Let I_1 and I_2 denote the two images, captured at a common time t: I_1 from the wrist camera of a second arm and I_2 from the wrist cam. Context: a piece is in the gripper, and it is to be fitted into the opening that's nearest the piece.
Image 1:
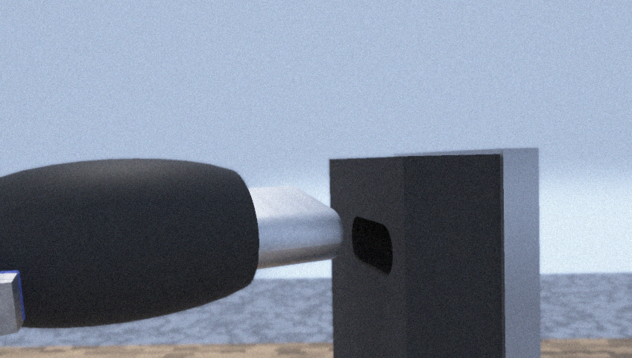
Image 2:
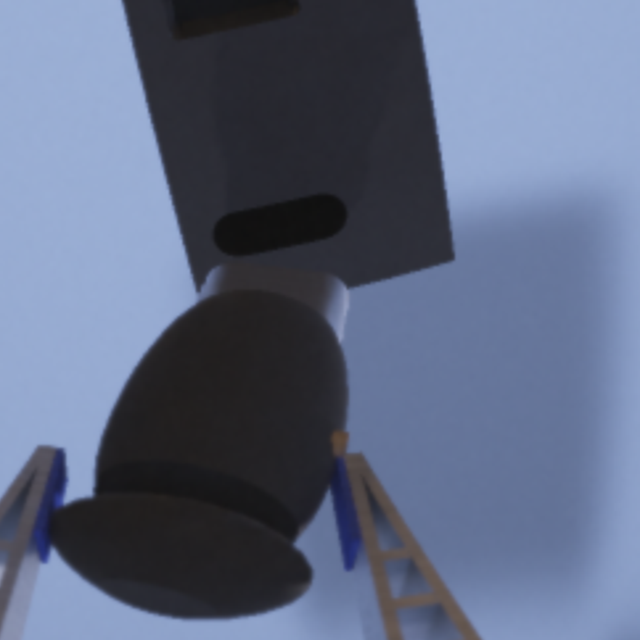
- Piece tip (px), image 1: [313, 220]
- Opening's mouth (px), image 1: [370, 244]
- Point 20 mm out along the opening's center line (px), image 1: [291, 249]
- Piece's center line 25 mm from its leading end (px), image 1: [210, 229]
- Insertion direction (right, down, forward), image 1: [0.97, -0.03, 0.23]
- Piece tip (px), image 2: [278, 287]
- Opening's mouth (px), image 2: [280, 226]
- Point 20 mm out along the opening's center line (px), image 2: [288, 269]
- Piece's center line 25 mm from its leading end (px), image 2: [253, 358]
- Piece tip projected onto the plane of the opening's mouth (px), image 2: [273, 254]
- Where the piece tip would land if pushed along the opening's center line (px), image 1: [373, 217]
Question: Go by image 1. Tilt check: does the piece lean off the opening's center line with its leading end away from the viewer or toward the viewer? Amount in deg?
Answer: 14.4° away
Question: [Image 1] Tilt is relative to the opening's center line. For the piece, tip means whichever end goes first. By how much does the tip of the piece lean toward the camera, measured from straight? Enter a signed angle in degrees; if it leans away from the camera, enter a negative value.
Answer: -14.4°
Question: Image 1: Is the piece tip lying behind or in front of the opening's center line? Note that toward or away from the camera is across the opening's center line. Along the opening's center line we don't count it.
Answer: In front
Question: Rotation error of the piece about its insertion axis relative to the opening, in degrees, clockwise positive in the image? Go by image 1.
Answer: +13.5
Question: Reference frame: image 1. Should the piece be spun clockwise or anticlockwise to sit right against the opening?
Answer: anticlockwise
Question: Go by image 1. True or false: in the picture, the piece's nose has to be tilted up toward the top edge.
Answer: False
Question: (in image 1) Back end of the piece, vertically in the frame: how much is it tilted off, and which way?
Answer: 2.6°, down
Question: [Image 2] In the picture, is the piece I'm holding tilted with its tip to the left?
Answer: No
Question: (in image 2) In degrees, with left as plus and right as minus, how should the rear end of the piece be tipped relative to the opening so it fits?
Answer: -14.7°
